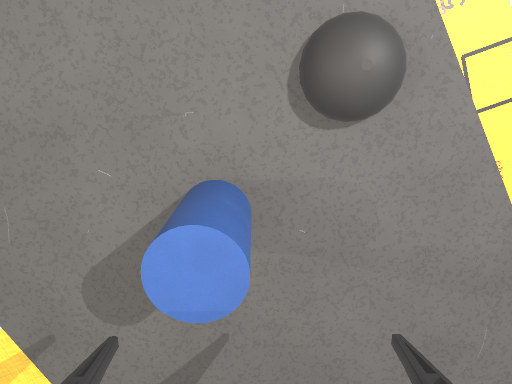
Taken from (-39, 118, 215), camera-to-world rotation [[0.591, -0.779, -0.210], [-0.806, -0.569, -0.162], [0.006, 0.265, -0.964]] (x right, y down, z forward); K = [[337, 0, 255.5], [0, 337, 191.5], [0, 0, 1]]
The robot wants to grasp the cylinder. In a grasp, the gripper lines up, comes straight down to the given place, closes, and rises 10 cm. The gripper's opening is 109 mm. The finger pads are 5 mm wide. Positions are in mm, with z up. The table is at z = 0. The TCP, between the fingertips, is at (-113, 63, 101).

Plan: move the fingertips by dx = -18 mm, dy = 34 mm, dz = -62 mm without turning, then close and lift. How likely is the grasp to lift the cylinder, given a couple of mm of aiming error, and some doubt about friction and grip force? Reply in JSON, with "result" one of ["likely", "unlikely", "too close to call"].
{"result": "too close to call"}

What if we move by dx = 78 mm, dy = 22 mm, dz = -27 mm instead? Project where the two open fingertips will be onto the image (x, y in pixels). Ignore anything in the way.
(192, 141) and (453, 139)

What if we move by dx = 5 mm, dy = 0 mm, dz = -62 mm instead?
(164, 260) and (354, 259)

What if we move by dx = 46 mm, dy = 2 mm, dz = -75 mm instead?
(205, 196) and (391, 195)

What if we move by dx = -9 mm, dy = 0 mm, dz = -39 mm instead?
(139, 300) and (350, 299)

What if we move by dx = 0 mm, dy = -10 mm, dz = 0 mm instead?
(139, 353) and (409, 351)

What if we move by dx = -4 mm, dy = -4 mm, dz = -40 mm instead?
(151, 296) and (361, 294)

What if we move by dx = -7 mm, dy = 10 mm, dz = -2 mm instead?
(89, 338) and (359, 335)
